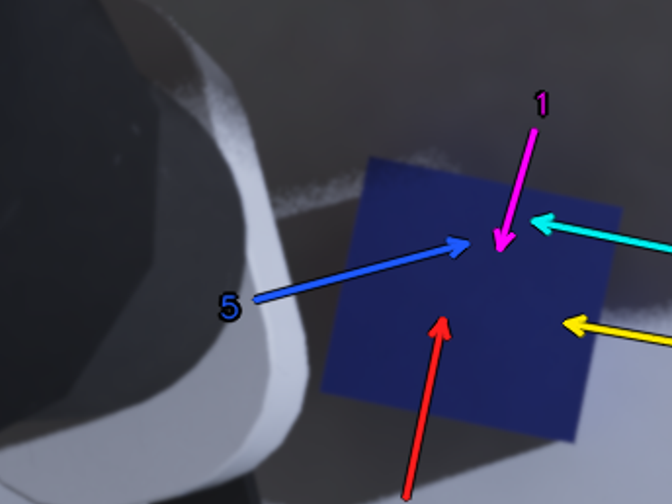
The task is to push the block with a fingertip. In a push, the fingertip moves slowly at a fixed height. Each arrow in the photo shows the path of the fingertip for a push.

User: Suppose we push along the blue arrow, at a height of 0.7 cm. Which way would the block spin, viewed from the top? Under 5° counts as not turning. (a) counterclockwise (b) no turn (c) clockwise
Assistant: c
